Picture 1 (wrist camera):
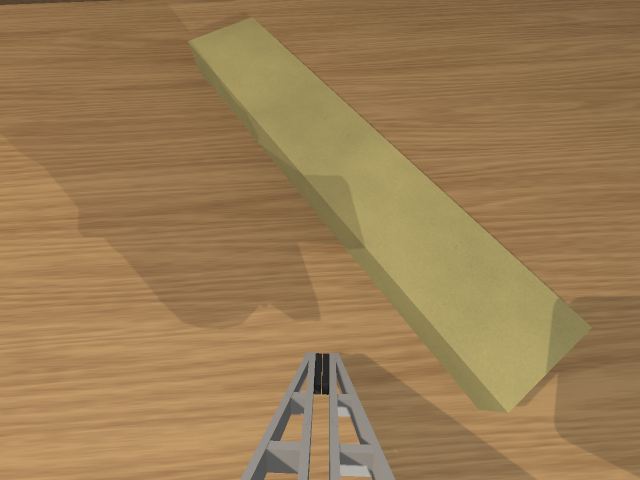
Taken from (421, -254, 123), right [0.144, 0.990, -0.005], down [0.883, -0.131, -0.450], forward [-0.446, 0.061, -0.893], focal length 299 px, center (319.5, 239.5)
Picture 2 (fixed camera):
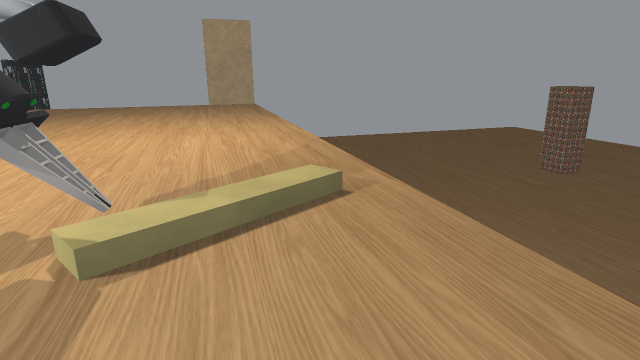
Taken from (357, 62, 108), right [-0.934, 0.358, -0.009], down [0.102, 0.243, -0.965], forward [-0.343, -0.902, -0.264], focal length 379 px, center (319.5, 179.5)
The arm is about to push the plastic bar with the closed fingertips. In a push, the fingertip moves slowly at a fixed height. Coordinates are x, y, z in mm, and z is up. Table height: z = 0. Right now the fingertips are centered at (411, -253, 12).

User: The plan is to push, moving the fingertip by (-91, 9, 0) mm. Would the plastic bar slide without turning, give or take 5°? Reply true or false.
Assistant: true

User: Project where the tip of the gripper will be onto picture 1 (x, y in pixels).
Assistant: (312, 156)
